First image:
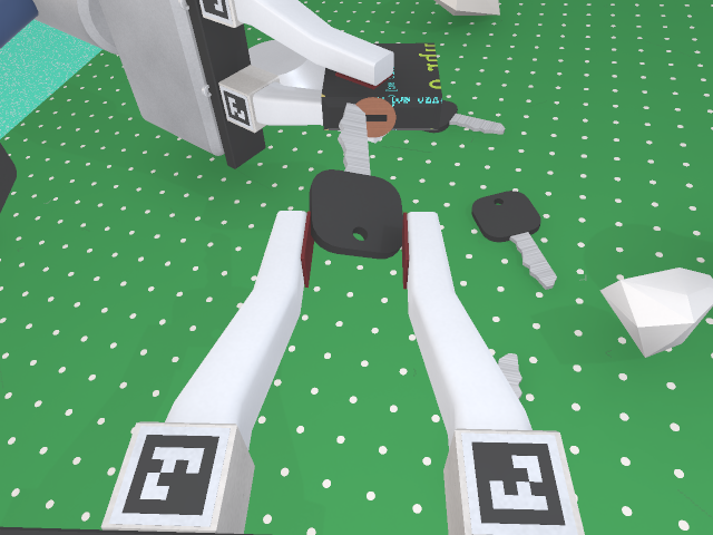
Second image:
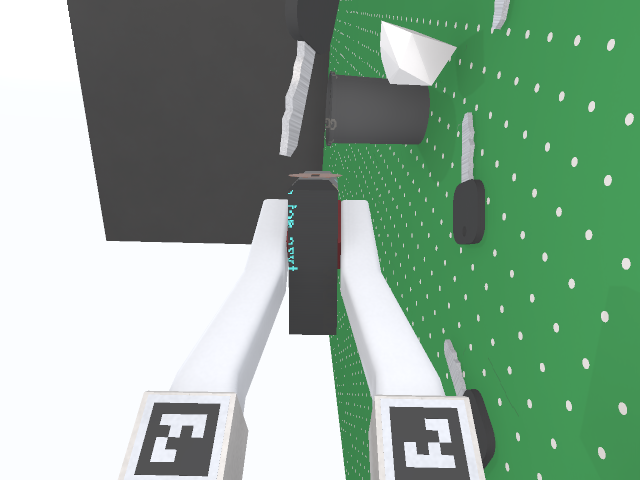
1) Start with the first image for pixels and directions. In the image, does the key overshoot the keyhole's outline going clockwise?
Yes.

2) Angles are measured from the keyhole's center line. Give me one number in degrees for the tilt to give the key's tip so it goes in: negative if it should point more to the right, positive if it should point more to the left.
-5°

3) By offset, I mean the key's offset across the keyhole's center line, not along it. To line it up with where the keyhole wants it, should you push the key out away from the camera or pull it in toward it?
Push out

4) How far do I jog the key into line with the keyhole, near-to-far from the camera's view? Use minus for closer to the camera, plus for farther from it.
+7.1 mm

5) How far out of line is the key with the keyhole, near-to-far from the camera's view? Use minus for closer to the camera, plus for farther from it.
-7.1 mm

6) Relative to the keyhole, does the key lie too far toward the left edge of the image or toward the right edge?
It lies too far toward the left edge.

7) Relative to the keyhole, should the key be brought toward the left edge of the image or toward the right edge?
It should be brought toward the right edge.

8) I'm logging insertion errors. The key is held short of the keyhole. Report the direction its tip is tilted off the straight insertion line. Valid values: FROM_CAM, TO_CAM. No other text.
TO_CAM

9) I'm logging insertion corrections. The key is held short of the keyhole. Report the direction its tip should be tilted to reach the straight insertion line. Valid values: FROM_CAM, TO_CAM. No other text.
FROM_CAM

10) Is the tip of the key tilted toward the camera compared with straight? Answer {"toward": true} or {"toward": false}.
{"toward": true}

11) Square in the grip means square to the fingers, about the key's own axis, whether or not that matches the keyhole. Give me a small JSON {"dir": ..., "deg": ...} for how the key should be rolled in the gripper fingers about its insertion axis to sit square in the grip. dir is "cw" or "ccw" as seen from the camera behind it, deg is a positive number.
{"dir": "ccw", "deg": 19}
